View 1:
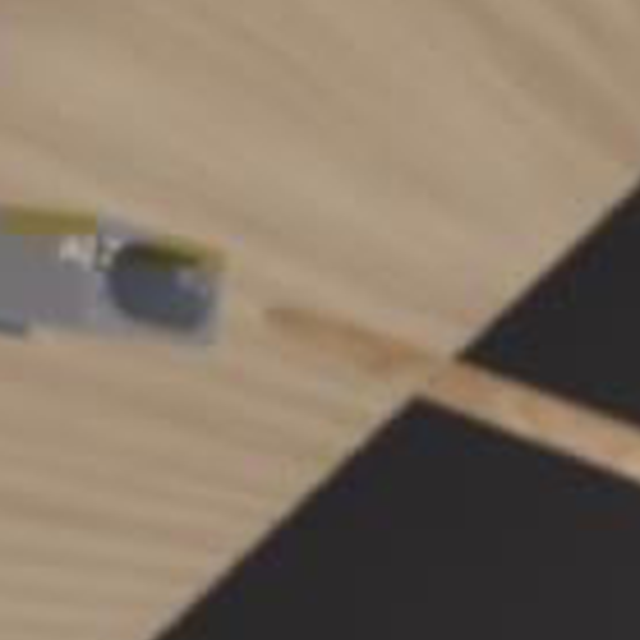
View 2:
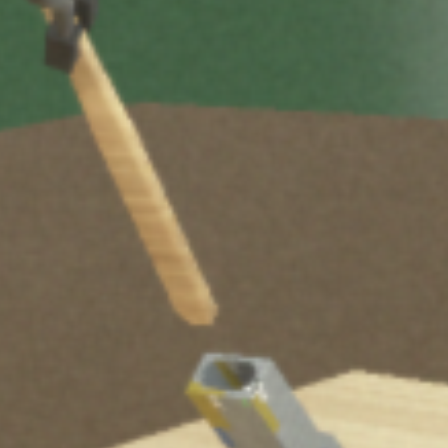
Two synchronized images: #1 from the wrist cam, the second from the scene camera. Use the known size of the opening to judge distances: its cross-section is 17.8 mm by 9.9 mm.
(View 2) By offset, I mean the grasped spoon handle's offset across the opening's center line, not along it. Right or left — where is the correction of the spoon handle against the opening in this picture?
Left
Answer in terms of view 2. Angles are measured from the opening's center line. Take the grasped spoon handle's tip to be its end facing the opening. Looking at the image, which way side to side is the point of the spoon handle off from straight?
Left
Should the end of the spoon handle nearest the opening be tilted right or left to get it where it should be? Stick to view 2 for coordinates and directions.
right
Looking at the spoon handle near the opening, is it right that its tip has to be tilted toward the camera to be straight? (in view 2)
No
